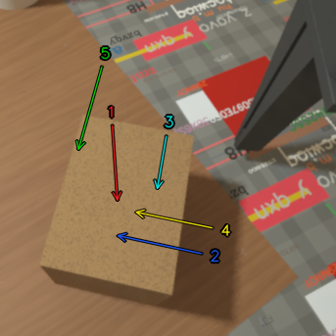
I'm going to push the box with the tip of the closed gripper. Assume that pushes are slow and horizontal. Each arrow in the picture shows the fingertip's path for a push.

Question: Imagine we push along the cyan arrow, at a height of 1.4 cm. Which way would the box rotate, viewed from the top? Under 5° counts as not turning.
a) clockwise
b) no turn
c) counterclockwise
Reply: a
